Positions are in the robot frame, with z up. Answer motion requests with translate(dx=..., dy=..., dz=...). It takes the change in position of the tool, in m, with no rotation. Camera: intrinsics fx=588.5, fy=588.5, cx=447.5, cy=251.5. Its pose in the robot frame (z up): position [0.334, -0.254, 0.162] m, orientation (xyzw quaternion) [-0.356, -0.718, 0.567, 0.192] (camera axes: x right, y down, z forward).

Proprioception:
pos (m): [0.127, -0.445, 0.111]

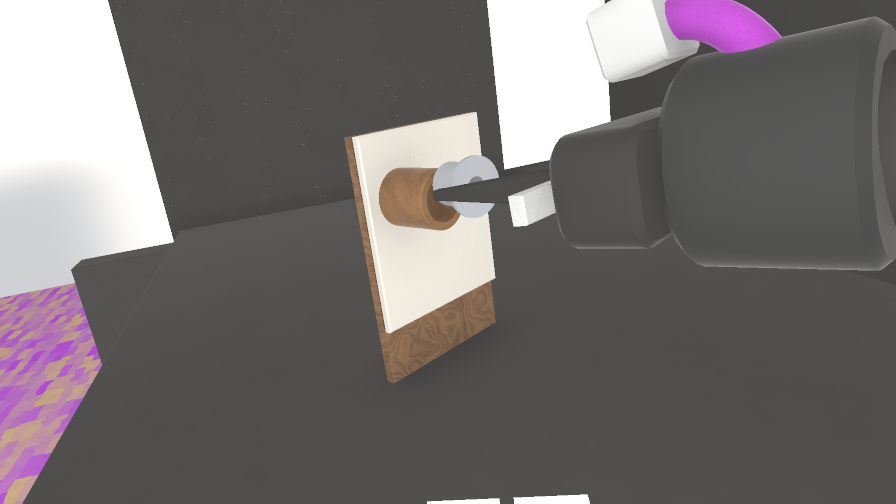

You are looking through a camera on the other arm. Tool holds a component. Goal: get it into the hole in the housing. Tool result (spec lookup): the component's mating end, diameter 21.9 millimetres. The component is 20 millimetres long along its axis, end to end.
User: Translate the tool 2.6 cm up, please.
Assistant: translate(dx=0.000, dy=0.000, dz=0.026)
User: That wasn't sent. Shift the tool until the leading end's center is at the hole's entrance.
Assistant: translate(dx=0.003, dy=-0.004, dz=-0.008)
